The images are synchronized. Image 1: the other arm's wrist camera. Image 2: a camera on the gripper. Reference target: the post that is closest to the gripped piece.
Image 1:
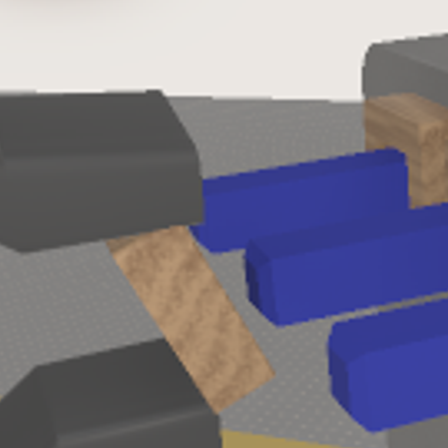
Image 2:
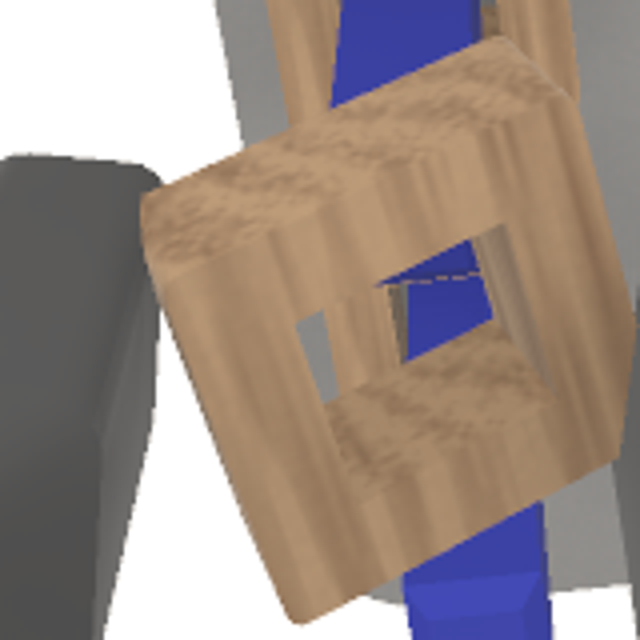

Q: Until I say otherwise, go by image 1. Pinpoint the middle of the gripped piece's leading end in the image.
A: (212, 278)

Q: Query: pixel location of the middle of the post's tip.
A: (252, 285)

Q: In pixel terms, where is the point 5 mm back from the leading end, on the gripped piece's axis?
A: (173, 302)

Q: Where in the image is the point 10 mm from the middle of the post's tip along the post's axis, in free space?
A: (163, 302)

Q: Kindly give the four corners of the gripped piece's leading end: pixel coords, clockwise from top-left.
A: (151, 186), (178, 214), (278, 378), (240, 329)

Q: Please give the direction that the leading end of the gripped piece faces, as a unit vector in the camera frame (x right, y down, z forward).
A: [0.84, -0.54, 0.12]

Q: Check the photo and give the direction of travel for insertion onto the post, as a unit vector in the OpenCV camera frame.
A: [0.92, -0.22, 0.32]

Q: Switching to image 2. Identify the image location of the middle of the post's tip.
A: (410, 229)

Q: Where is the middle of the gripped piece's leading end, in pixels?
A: (374, 280)

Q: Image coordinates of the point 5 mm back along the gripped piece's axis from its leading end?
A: (411, 334)

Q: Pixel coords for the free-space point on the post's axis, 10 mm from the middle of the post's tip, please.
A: (407, 348)

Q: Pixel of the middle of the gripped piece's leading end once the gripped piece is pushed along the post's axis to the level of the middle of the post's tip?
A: (377, 232)

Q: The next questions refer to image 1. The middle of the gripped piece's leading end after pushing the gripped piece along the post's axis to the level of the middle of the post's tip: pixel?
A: (250, 270)

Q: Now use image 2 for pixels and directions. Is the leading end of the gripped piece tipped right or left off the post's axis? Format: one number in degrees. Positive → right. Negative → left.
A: -22

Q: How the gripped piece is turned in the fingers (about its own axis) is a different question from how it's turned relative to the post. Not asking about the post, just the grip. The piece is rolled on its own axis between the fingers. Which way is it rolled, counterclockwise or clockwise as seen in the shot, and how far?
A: Counterclockwise, 22°

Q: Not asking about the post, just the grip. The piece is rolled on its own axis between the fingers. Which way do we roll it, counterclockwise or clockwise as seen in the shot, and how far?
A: Clockwise, 22°

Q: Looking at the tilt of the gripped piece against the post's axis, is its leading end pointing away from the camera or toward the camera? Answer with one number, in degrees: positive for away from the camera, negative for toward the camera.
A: 3

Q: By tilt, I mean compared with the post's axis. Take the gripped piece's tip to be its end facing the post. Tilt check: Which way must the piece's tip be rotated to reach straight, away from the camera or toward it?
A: The tip must be rotated 3° toward the camera.

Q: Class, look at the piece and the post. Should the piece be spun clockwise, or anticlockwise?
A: clockwise

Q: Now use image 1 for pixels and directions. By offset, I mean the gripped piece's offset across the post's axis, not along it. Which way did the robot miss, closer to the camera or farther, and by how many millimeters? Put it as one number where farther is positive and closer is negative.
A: -0.7 mm

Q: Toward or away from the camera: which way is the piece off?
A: Toward the camera

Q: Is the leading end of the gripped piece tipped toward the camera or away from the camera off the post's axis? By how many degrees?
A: toward, 9 deg

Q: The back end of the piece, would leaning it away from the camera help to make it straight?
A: No
